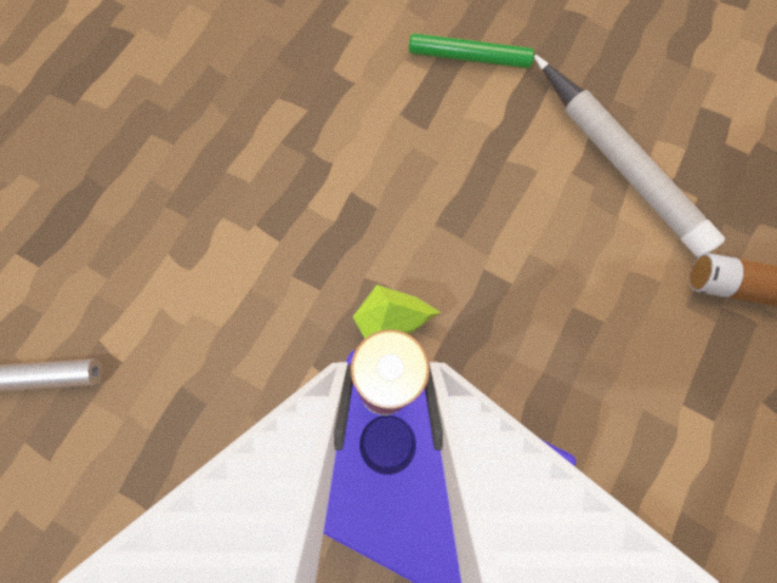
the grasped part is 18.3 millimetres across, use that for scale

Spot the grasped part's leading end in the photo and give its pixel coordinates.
(384, 389)
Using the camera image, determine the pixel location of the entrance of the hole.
(387, 444)
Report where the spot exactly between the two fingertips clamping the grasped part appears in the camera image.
(388, 370)
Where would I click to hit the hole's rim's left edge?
(359, 444)
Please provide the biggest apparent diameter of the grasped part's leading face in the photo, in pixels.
52 px
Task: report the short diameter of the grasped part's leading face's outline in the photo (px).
51 px
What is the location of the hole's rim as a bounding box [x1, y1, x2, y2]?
[359, 415, 416, 474]
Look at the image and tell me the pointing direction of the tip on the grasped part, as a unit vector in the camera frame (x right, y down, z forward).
[-0.03, 0.26, 0.96]
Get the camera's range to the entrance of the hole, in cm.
18.4 cm
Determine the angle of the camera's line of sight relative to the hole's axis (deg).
2 deg
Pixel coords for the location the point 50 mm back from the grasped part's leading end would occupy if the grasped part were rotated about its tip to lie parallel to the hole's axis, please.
(383, 374)
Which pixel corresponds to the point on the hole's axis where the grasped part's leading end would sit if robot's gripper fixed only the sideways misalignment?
(387, 444)
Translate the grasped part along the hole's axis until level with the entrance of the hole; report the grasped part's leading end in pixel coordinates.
(384, 389)
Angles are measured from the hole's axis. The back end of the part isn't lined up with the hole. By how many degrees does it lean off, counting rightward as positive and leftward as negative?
+2°
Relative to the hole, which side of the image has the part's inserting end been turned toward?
Left
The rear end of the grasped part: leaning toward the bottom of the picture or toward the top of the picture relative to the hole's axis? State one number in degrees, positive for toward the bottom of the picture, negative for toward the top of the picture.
0
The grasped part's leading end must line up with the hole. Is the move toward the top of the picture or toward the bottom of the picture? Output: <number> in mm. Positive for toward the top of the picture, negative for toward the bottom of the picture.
-19
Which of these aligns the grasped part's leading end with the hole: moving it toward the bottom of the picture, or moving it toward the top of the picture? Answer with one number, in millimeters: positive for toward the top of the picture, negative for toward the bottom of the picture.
-19
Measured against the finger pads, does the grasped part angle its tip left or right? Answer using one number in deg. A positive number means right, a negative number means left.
-2
